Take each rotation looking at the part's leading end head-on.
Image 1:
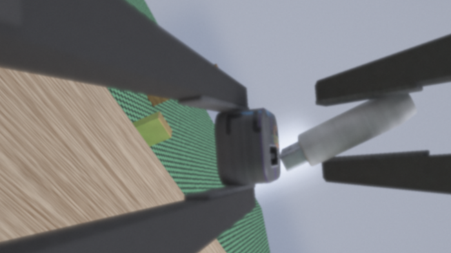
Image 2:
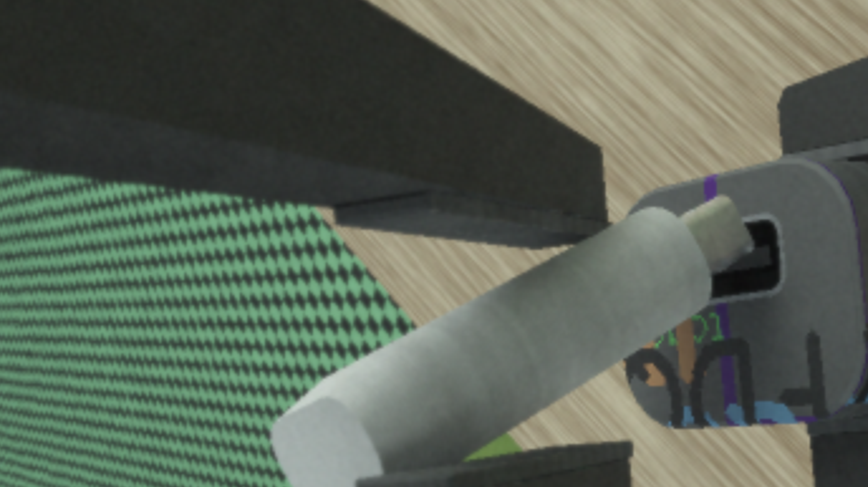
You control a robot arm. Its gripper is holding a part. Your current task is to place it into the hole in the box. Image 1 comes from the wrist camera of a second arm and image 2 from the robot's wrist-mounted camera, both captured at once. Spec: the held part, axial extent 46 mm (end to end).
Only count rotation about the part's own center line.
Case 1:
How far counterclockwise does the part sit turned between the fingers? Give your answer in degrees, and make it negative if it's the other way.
-11
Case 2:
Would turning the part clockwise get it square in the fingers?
No
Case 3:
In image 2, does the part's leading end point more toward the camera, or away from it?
Away
